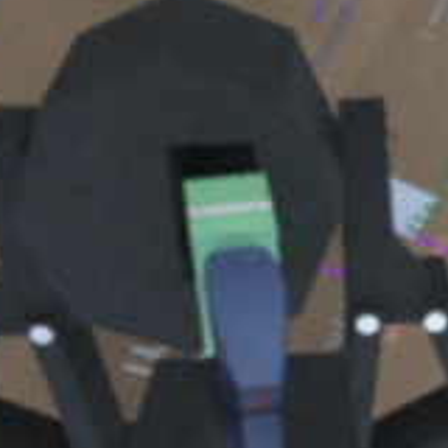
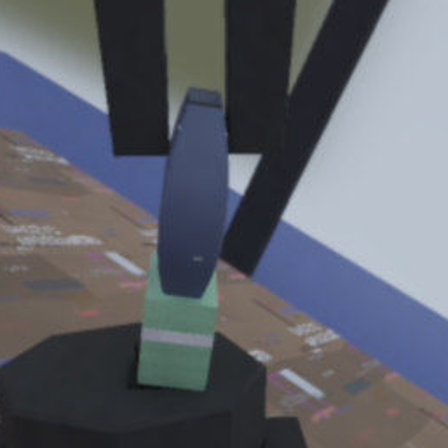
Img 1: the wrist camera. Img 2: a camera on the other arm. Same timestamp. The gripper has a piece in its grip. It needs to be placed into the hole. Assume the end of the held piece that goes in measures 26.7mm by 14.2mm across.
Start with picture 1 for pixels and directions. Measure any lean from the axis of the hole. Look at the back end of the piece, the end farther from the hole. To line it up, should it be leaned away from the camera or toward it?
Toward it
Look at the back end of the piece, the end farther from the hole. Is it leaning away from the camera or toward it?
Away
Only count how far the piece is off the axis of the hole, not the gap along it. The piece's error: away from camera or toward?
Away from the camera.
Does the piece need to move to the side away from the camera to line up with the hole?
No
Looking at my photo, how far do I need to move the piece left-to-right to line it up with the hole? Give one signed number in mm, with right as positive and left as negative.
-3.1 mm
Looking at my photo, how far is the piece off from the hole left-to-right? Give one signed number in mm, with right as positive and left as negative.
+3.1 mm
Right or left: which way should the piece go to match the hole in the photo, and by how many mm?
Left, 3.1 mm
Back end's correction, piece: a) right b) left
b
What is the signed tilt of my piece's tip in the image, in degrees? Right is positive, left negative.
-10°
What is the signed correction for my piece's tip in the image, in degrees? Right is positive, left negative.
10°
